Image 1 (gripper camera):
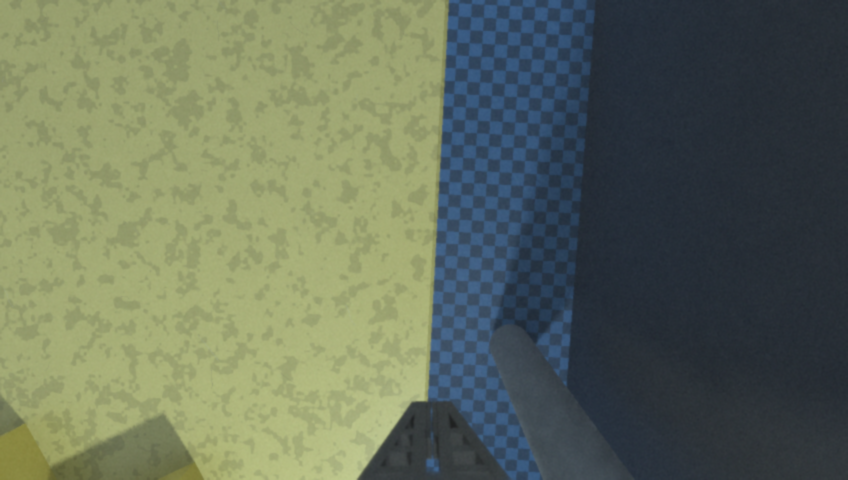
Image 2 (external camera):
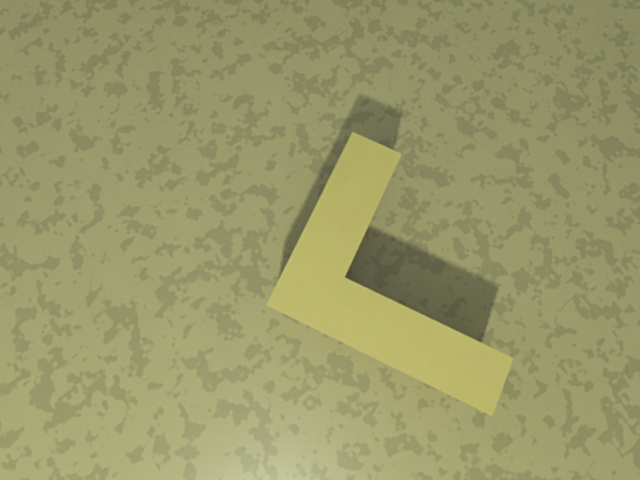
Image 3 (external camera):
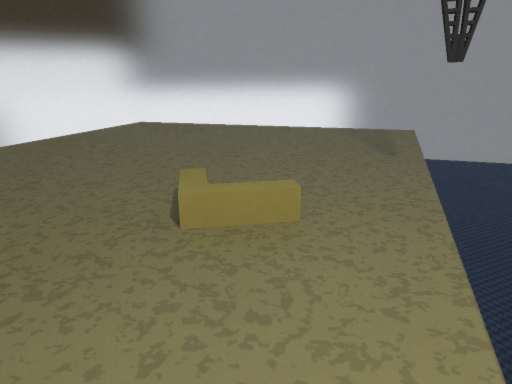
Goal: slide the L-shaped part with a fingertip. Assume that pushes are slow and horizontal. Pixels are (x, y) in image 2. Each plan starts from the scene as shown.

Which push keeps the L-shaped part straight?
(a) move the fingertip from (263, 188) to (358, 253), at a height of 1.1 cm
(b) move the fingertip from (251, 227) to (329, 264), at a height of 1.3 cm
(b)

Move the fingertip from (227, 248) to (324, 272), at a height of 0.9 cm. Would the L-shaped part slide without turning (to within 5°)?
Yes

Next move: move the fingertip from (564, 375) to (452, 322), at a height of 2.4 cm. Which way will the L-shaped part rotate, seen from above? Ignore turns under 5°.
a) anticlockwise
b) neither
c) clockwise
b
